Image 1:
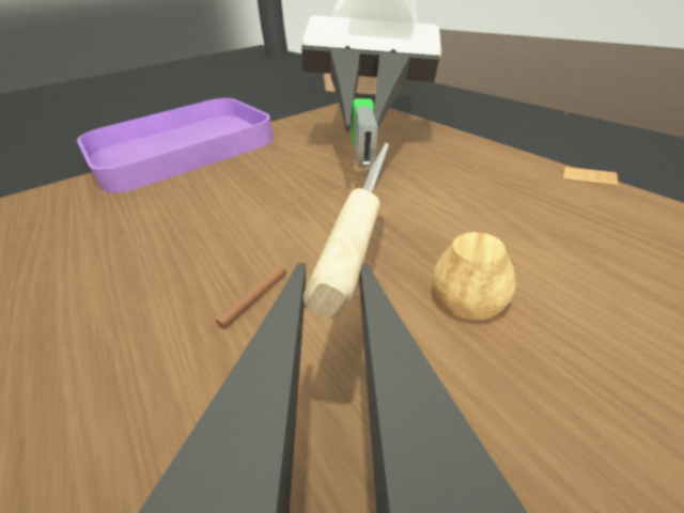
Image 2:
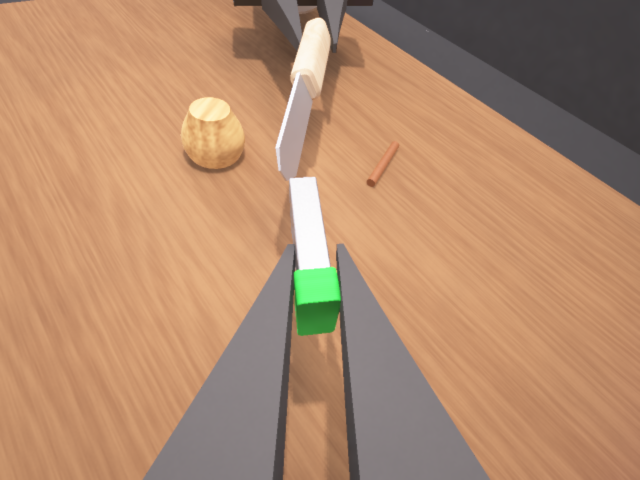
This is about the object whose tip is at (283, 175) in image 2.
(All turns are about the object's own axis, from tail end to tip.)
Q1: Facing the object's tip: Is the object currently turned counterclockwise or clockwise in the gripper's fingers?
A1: Counterclockwise
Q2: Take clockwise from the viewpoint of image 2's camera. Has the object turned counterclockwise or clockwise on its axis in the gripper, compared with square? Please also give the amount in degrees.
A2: Counterclockwise, 24.3°
